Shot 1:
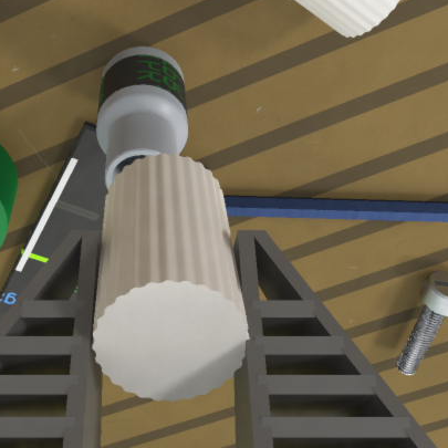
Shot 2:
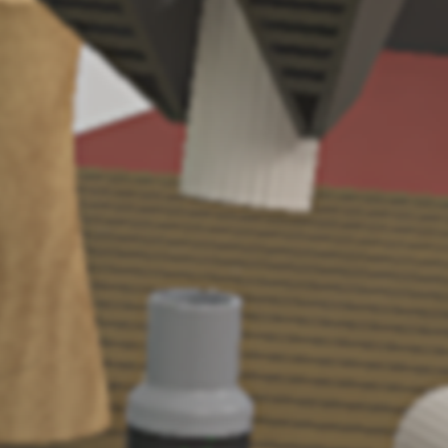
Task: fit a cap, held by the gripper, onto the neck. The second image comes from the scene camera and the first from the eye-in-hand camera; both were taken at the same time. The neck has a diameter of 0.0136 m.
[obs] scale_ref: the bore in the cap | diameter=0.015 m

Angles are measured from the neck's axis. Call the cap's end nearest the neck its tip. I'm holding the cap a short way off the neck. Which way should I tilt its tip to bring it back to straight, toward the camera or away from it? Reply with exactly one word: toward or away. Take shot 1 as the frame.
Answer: toward
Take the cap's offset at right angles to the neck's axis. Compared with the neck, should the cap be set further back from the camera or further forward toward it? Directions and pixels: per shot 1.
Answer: Further back
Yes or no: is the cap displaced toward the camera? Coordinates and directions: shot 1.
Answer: Yes
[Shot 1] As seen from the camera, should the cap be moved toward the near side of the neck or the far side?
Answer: far
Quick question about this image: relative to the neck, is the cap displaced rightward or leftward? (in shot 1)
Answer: It's displaced rightward.
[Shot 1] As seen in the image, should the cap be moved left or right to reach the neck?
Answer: Left
